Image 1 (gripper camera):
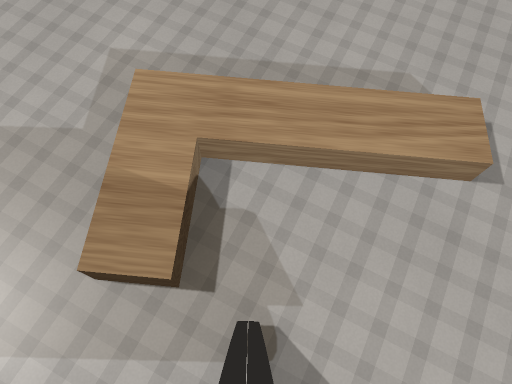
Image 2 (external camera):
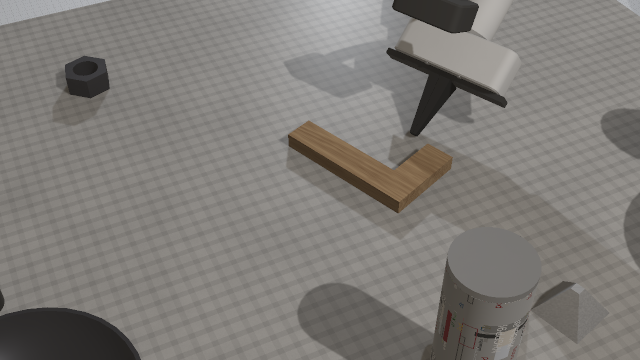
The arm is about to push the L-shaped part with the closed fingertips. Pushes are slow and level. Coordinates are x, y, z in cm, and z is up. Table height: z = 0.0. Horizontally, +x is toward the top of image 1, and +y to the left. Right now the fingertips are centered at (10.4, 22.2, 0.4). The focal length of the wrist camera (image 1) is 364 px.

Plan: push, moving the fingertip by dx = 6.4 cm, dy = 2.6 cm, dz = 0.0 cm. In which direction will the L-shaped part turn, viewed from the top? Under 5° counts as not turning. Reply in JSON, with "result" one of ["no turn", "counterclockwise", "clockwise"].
{"result": "clockwise"}

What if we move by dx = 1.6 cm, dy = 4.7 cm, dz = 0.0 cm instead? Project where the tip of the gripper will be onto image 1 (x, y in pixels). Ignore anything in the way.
(99, 273)
